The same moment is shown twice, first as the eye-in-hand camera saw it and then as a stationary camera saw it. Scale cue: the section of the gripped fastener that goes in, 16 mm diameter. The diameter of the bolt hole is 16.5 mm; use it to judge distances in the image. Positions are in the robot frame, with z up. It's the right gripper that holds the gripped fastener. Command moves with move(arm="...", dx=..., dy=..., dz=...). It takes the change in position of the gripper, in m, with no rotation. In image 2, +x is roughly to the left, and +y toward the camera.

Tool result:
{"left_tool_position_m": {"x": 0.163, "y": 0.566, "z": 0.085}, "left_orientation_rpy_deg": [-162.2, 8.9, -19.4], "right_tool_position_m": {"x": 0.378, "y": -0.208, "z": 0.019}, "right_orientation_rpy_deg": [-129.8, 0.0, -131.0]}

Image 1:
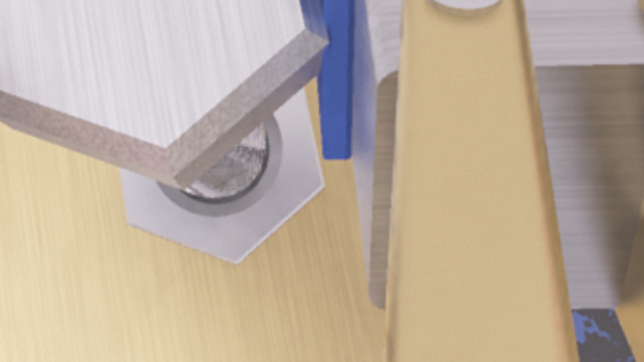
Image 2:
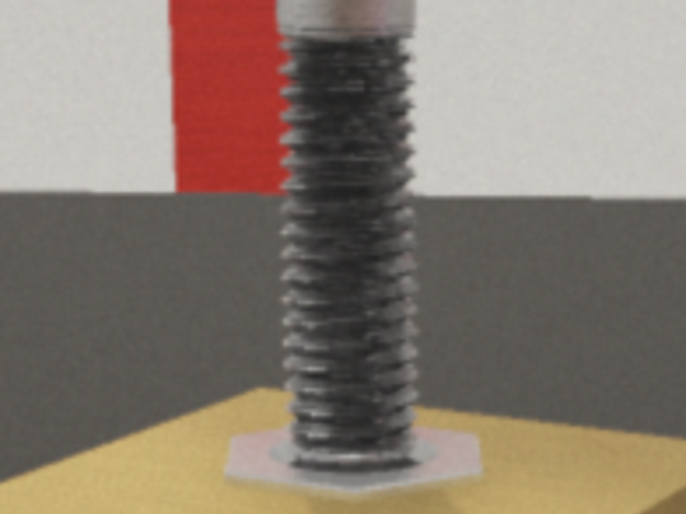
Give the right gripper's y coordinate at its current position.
-0.208
